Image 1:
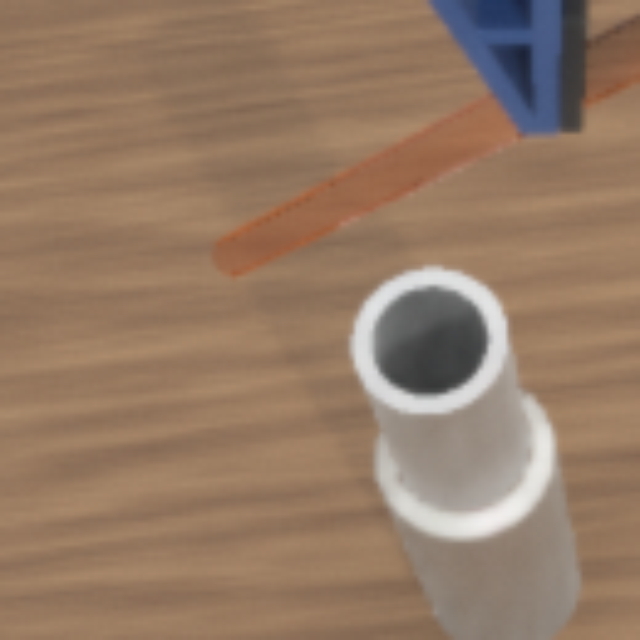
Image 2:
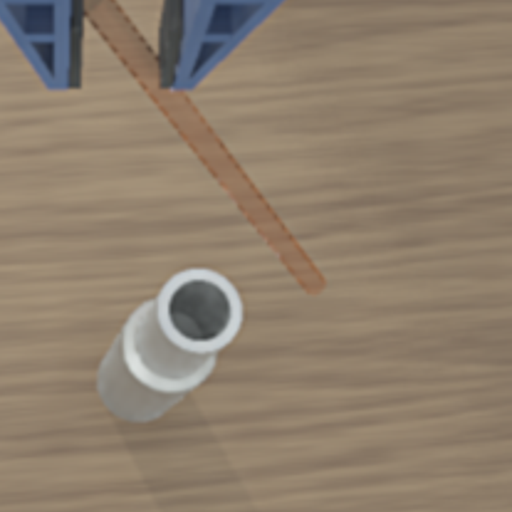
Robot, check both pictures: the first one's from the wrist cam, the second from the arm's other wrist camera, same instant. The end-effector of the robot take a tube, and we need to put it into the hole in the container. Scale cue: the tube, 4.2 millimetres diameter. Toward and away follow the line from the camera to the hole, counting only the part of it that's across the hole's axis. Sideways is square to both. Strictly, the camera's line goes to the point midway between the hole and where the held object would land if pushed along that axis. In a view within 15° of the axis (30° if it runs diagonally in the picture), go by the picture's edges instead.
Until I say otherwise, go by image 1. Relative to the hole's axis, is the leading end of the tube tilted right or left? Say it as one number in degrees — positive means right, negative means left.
-27
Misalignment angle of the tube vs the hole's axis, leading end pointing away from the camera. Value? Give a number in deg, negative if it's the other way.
26
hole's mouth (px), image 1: [429, 340]
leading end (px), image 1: [231, 256]
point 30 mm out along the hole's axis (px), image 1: [390, 213]
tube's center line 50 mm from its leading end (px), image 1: [464, 137]
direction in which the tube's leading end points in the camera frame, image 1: [-0.50, 0.02, 0.87]
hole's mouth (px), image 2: [199, 310]
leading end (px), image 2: [315, 285]
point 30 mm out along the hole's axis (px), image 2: [233, 272]
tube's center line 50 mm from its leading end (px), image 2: [209, 148]
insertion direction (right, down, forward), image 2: [-0.08, 0.16, 0.98]
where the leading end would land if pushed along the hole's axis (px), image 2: [282, 311]
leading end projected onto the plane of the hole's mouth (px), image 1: [274, 345]
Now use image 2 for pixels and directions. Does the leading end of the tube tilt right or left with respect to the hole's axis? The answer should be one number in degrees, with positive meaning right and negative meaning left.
34
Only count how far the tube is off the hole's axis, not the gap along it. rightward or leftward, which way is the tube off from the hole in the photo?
rightward
